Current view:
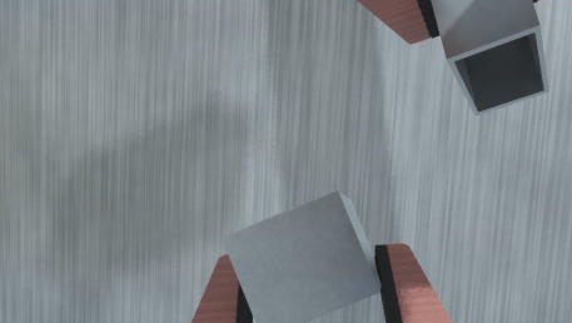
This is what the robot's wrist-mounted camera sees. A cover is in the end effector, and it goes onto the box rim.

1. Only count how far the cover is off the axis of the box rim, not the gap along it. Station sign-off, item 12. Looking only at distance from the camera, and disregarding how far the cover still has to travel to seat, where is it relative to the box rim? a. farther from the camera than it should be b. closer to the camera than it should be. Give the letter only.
a
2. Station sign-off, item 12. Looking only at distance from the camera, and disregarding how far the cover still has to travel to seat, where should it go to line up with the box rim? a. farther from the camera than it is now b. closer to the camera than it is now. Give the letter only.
b
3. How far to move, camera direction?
8 mm toward the camera.
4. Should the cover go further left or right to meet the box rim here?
right
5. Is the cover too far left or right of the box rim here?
left
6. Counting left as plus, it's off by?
46 mm
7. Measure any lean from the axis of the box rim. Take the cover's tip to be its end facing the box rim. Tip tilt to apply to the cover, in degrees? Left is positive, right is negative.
-10°
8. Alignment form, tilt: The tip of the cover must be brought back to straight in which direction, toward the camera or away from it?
The tip must be brought back 14° away from the camera.
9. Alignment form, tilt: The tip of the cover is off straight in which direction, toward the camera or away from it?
The tip is off straight by 14° toward the camera.
